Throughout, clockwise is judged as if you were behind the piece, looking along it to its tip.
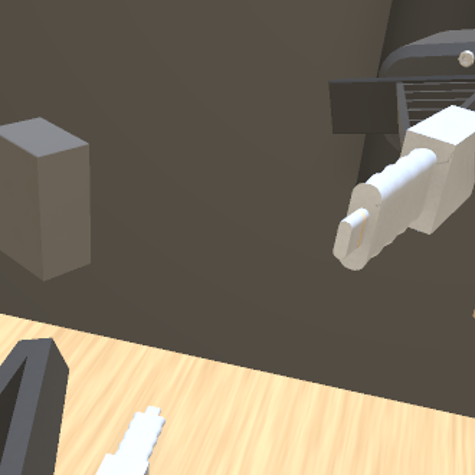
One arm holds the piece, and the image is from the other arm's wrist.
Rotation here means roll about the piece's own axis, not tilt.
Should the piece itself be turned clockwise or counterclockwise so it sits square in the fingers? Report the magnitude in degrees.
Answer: 17° clockwise
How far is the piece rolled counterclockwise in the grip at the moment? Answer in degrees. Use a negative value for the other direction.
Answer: 17
